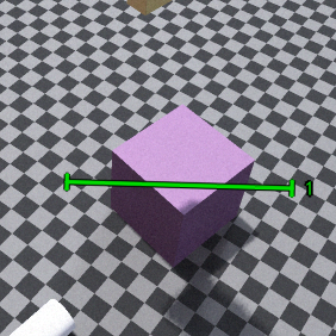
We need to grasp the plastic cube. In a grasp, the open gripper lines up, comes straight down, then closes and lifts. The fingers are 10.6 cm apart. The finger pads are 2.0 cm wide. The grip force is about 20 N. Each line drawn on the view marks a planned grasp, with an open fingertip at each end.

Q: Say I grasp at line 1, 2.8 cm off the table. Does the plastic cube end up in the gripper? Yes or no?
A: Yes
